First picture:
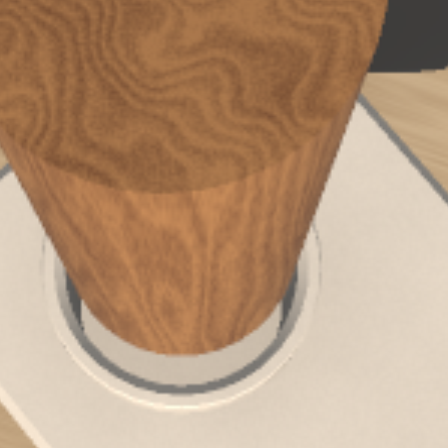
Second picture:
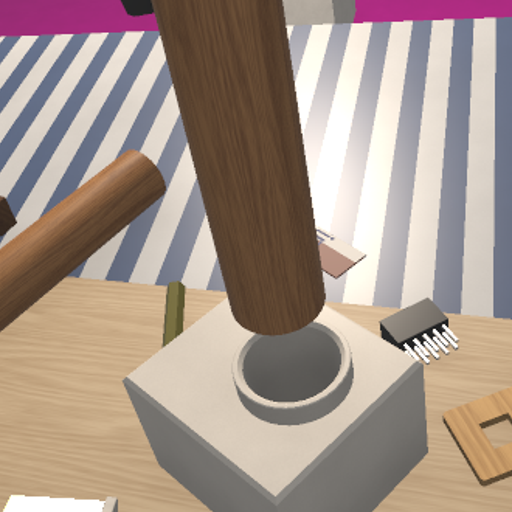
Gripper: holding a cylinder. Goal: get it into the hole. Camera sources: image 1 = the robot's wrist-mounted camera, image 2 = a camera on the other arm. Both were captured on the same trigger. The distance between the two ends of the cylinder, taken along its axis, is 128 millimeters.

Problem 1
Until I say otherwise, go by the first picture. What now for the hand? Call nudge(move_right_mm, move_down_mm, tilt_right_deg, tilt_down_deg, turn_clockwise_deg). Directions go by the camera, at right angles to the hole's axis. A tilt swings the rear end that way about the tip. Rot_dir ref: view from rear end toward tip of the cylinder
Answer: nudge(0.0, -0.4, 1, 0, 0)
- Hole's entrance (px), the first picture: (181, 266)
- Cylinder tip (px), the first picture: (181, 239)
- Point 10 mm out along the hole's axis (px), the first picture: (181, 257)
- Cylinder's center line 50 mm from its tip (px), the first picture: (176, 172)
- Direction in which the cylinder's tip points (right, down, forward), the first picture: [0.04, 0.18, 0.98]
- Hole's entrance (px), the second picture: (291, 359)
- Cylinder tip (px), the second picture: (278, 299)
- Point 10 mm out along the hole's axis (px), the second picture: (287, 341)
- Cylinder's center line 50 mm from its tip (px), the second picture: (254, 181)
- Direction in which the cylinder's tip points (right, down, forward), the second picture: [0.11, 0.71, 0.69]
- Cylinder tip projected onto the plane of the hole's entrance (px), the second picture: (291, 359)
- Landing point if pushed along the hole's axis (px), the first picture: (181, 268)

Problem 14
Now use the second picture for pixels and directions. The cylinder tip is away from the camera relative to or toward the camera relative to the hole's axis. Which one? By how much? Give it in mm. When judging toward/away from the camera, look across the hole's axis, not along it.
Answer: 0 mm

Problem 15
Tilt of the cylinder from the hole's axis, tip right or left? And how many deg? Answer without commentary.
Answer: Left, 0.7 degrees
